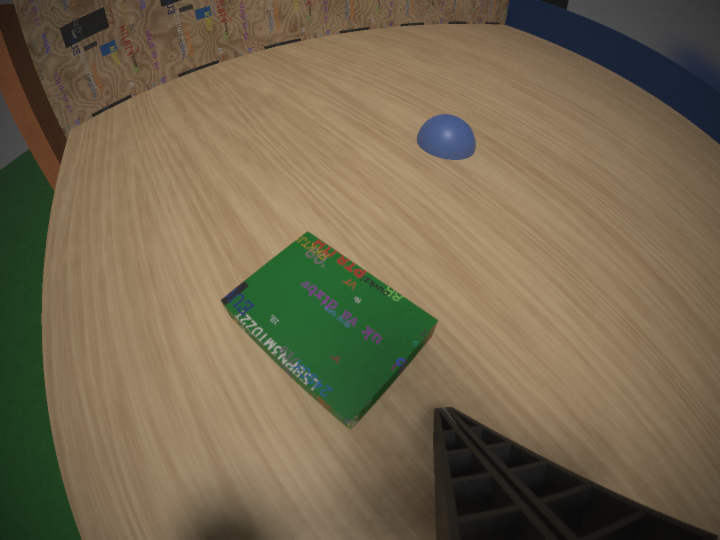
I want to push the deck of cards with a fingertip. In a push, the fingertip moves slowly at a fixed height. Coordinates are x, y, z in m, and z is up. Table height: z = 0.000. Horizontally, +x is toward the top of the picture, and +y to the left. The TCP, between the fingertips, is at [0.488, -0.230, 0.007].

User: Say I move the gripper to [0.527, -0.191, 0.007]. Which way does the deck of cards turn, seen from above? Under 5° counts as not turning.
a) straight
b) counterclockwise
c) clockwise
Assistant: a
